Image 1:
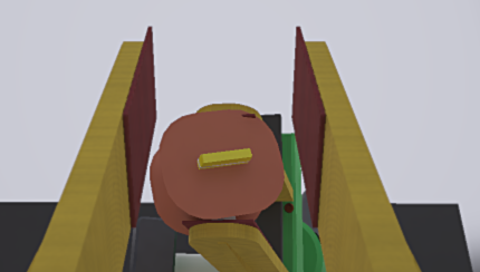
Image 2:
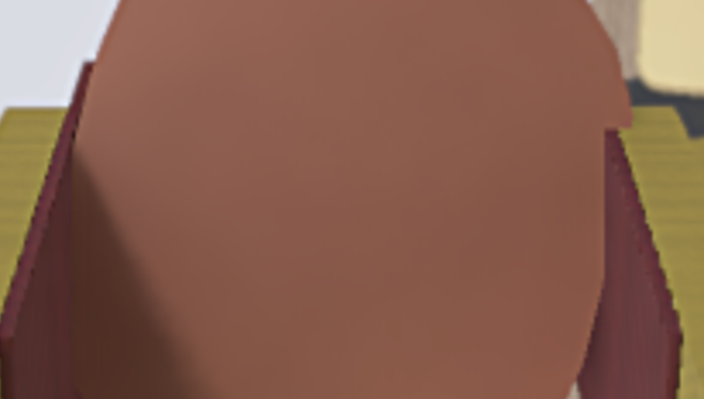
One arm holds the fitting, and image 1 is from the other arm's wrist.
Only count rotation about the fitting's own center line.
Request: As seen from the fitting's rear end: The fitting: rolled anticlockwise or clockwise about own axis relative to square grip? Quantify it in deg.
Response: Clockwise, 14 degrees
